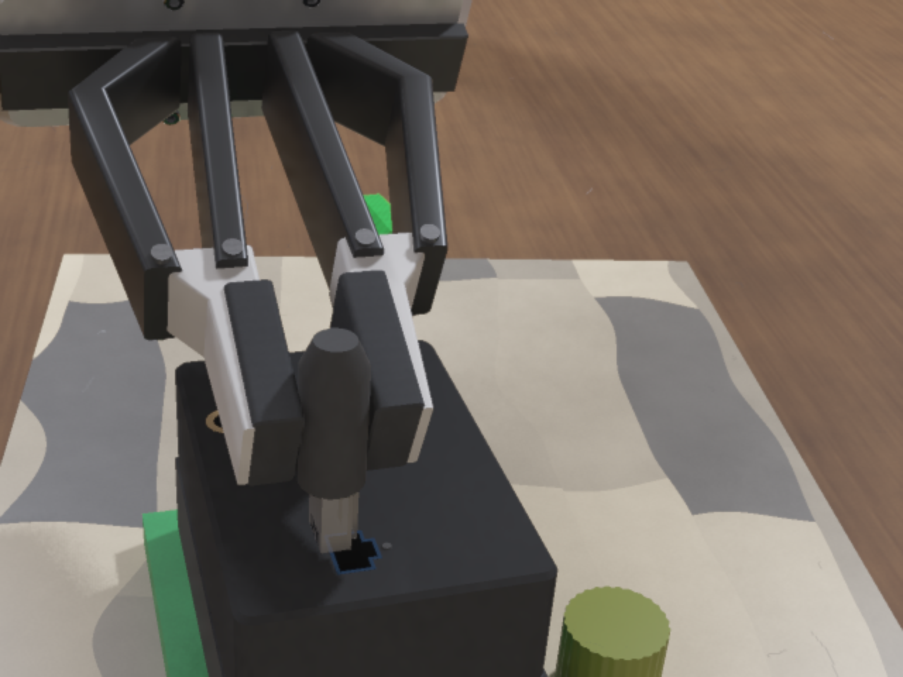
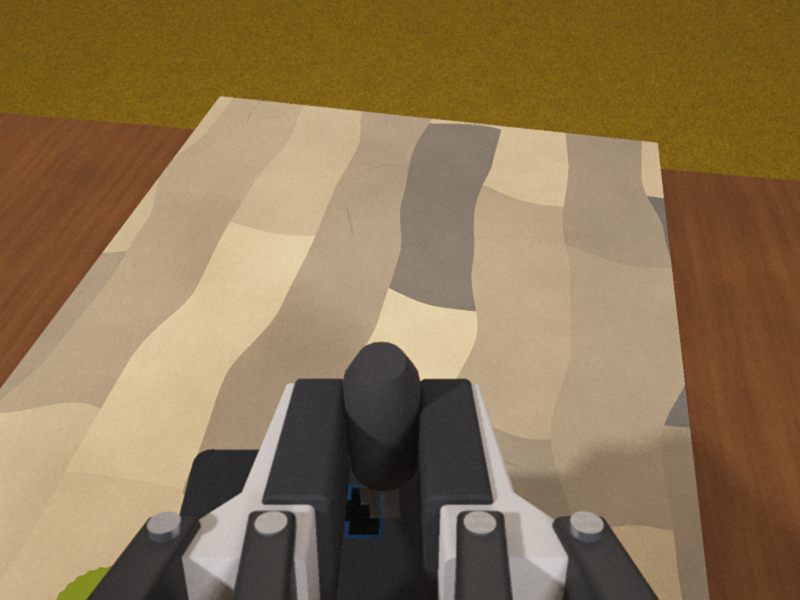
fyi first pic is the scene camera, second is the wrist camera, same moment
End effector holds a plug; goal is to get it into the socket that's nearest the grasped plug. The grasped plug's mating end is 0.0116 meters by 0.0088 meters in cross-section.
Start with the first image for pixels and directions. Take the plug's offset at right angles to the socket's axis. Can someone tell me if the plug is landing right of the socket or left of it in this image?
It's landing left of it.

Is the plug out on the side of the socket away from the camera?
No
